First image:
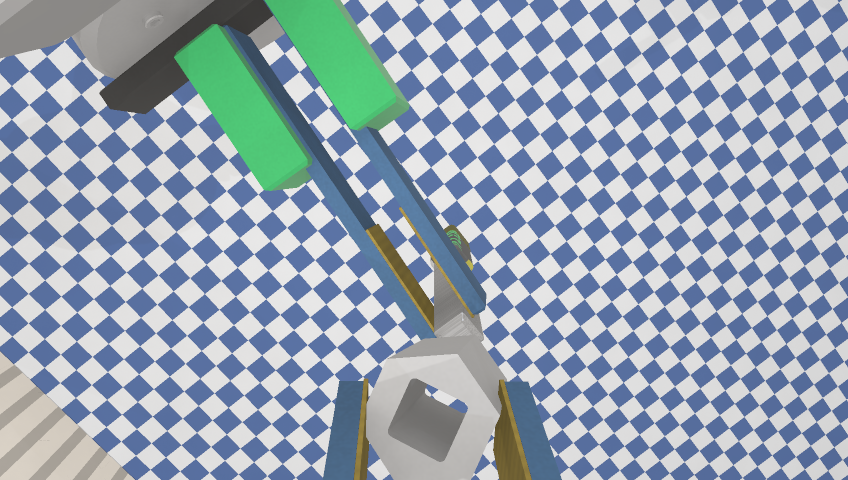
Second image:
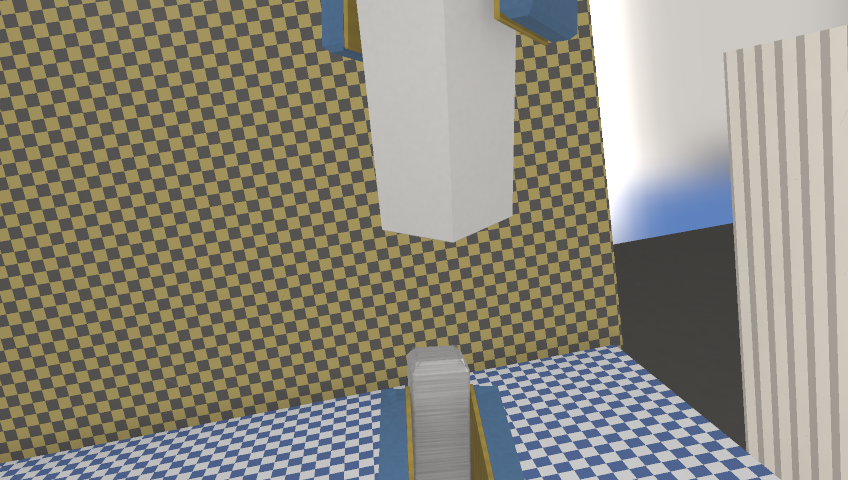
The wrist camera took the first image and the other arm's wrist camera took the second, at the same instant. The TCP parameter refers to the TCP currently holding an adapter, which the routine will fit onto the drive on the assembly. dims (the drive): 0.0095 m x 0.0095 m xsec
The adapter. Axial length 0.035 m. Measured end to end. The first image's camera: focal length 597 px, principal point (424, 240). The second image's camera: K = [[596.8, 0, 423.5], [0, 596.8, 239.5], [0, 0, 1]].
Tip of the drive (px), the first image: (459, 338)
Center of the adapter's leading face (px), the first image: (454, 382)
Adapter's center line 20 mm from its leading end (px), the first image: (440, 401)
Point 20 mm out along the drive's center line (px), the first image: (463, 376)
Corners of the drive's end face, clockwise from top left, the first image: (437, 336), (462, 318), (481, 341), (456, 358)
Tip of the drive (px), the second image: (437, 353)
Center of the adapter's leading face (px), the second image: (442, 206)
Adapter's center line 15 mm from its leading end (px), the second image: (438, 114)
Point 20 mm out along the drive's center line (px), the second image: (434, 235)
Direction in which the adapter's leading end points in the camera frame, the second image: [0.06, 0.85, 0.52]
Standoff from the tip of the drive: 24.9 mm
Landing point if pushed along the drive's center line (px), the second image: (445, 357)
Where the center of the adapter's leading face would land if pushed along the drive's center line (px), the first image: (450, 334)
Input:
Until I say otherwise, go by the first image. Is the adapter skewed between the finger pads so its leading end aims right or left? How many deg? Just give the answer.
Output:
12 degrees right
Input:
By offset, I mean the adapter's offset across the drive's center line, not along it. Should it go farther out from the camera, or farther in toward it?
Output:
Farther out from the camera, 1.2 mm.
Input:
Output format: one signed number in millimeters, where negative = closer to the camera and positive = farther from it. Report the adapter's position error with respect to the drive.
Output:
-1.2
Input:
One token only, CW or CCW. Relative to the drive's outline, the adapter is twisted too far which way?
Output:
CCW
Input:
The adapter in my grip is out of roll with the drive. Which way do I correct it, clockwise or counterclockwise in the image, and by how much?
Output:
Clockwise, by 29°.
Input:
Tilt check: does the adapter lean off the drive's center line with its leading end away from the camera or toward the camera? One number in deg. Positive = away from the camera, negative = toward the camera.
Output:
+20
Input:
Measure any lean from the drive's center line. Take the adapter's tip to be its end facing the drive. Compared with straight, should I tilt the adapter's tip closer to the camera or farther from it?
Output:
Closer to the camera.
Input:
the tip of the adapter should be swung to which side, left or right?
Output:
left
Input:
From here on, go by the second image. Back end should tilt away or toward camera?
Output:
away
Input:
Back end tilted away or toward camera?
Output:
toward
